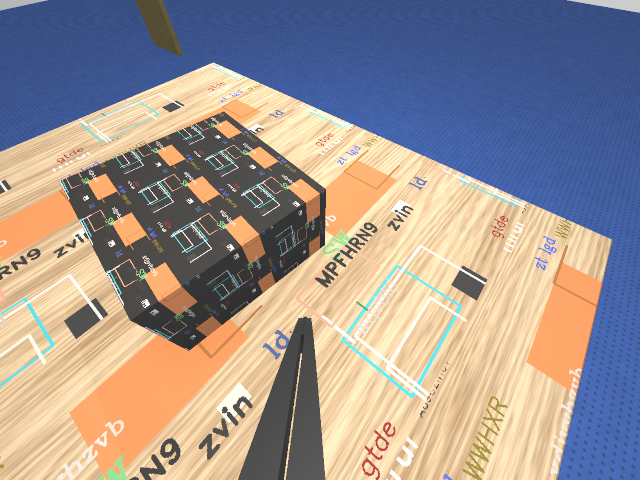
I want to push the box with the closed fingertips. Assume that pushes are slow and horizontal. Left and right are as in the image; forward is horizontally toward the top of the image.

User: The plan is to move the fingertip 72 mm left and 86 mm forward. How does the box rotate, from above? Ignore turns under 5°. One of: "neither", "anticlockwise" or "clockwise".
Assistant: neither

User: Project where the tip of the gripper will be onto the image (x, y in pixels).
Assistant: [217, 215]
